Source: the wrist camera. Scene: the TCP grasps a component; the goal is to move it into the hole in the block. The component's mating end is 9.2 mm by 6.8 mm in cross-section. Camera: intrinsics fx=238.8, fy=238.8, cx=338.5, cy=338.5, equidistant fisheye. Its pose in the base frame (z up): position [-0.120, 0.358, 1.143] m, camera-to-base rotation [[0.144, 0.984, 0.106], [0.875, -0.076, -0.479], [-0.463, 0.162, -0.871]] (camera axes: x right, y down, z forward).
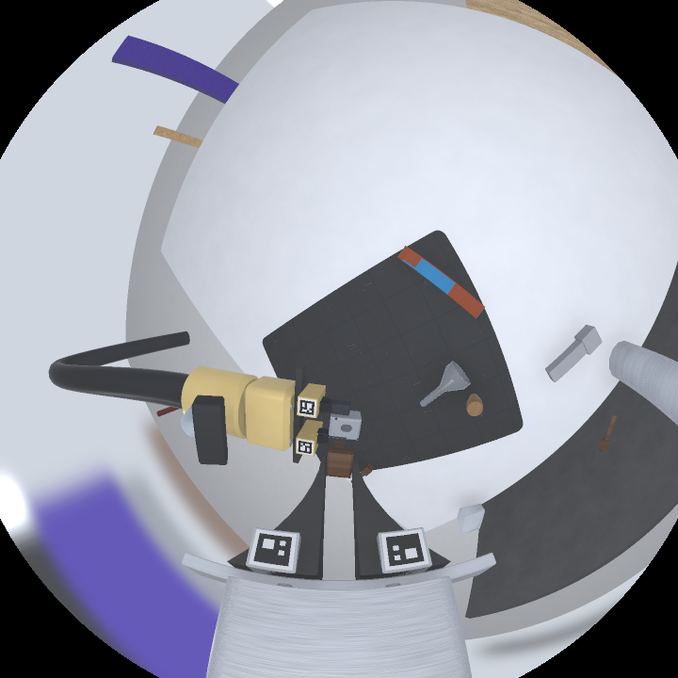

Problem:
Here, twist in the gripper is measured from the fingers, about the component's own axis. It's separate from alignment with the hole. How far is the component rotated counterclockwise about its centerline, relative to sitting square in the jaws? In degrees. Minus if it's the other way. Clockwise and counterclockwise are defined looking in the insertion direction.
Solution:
-6
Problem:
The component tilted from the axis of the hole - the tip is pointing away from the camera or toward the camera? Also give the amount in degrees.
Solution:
away, 22°
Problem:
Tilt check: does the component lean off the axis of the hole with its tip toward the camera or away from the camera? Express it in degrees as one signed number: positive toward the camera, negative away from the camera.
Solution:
-22
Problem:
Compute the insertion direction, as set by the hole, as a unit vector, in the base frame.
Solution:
[0.00, -0.46, -0.89]
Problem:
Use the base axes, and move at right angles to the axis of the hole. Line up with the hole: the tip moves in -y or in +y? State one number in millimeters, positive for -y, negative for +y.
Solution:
-5
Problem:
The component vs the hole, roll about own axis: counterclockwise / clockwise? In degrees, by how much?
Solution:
counterclockwise, 1°
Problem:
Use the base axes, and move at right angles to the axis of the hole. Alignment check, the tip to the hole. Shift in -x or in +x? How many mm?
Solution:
+x, 1 mm
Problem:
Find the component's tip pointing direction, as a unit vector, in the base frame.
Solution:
[0.37, -0.48, -0.79]
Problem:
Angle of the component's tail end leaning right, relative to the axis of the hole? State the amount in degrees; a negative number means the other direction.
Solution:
+1
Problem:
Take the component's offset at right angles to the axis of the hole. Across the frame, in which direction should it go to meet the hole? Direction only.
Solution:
right
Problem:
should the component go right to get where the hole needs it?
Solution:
yes
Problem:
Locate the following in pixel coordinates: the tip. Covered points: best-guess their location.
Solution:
[339, 446]
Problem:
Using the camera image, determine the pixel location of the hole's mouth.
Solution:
[346, 428]
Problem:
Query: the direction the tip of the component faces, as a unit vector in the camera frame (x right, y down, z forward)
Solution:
[0.00, 0.27, 0.96]
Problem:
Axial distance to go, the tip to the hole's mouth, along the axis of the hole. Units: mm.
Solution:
29 mm
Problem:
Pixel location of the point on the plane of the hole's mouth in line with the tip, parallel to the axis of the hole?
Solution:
[339, 428]
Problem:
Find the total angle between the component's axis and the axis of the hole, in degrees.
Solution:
22°
